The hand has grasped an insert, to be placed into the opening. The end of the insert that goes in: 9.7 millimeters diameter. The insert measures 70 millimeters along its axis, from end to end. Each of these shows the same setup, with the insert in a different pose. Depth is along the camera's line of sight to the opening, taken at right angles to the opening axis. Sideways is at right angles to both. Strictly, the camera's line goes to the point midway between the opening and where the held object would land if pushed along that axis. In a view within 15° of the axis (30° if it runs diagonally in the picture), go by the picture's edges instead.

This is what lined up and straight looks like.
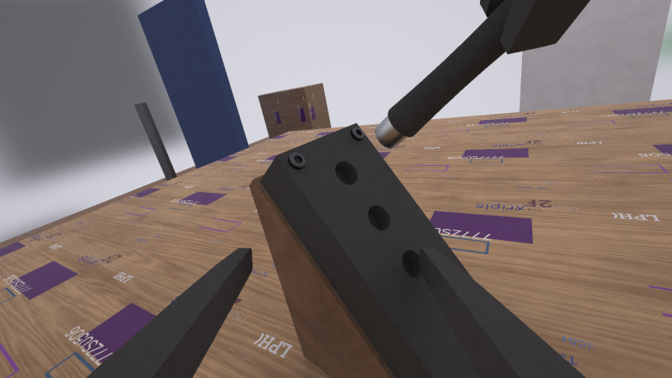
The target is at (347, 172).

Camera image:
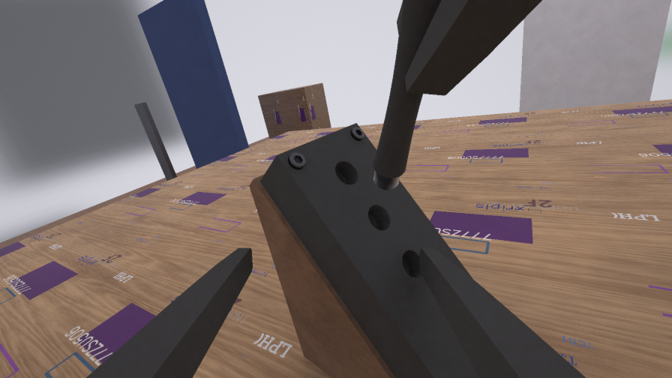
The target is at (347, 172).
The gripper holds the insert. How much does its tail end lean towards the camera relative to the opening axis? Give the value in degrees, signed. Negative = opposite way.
16.0

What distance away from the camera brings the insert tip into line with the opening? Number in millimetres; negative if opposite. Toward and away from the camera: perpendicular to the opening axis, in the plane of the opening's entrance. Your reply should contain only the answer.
-1

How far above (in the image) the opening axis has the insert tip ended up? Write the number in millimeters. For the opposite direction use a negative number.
-12

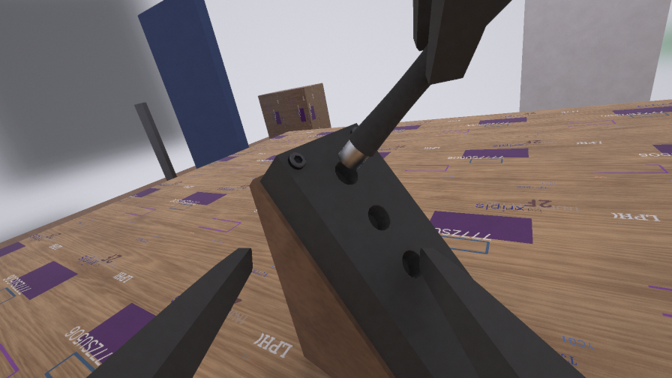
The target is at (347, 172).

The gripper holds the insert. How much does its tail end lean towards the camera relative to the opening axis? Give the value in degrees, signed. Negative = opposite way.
-19.2

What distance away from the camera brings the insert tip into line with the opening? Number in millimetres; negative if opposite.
3

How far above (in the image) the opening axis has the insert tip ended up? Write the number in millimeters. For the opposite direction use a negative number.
3

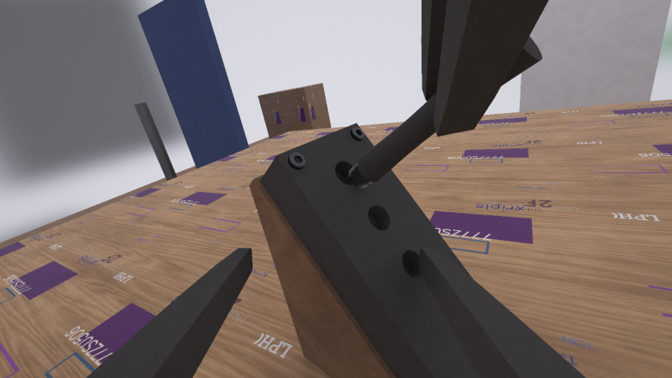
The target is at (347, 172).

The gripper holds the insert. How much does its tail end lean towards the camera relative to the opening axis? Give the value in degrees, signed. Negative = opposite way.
1.9

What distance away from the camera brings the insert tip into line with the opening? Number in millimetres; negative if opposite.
-1

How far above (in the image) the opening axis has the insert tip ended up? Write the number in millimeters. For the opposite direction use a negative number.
-5

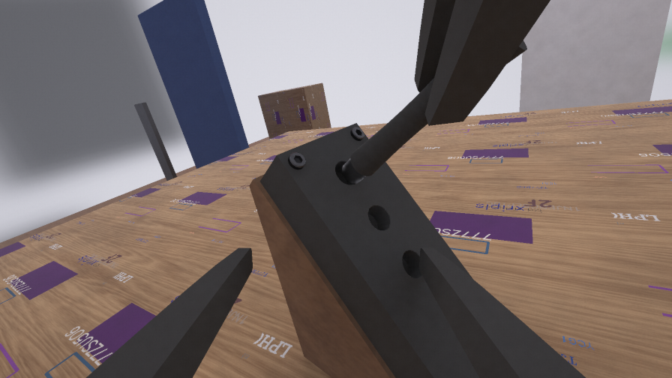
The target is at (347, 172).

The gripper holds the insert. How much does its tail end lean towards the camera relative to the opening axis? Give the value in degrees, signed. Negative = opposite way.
-0.7

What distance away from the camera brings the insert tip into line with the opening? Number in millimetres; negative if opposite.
-1

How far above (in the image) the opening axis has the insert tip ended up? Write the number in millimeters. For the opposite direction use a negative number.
-1

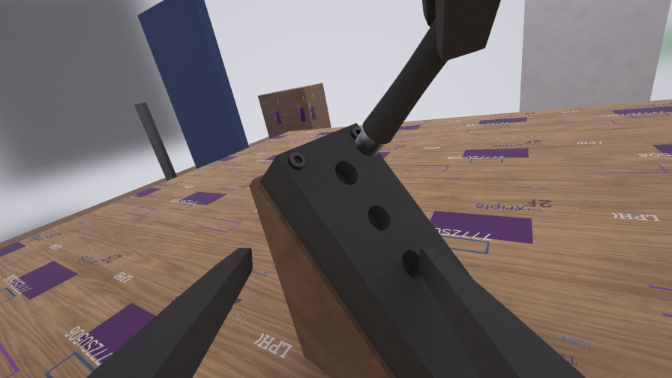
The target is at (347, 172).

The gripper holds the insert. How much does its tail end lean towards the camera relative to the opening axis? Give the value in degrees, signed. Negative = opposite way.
1.9

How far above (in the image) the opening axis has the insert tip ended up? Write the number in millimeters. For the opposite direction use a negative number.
2

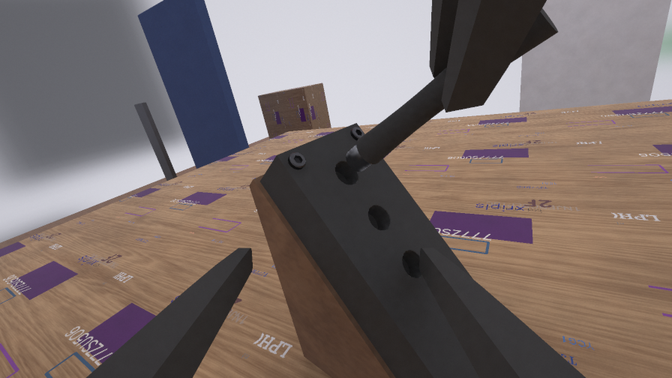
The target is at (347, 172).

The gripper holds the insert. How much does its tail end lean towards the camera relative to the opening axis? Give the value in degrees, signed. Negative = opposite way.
-2.1

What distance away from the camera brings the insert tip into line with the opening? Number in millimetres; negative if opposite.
-1

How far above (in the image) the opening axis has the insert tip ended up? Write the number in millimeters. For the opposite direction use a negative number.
1

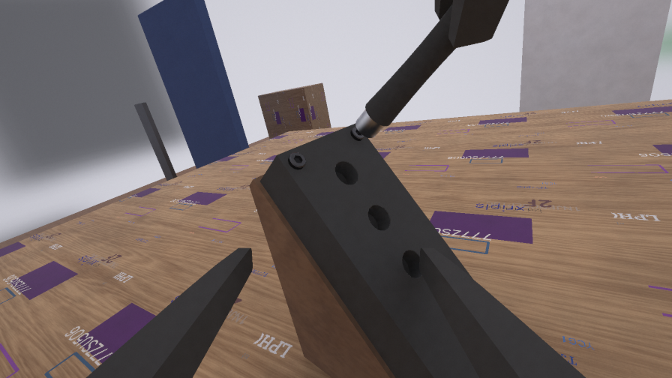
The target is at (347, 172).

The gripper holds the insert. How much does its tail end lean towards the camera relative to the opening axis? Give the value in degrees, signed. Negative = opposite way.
-2.7

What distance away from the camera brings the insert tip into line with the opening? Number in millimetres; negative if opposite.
-9

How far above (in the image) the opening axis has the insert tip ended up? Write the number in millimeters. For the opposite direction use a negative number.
8
